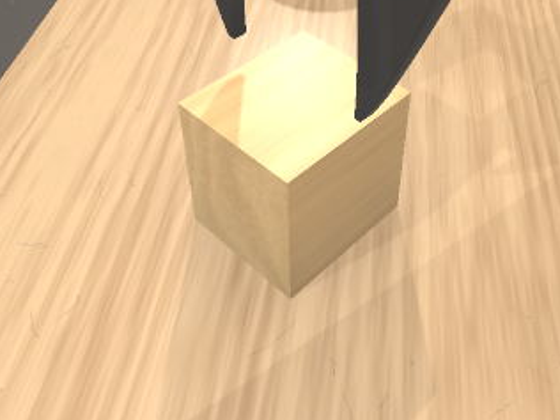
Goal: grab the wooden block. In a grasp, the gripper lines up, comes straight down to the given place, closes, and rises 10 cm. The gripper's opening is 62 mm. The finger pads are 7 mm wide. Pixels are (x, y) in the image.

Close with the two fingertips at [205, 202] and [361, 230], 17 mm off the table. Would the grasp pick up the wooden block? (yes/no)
no
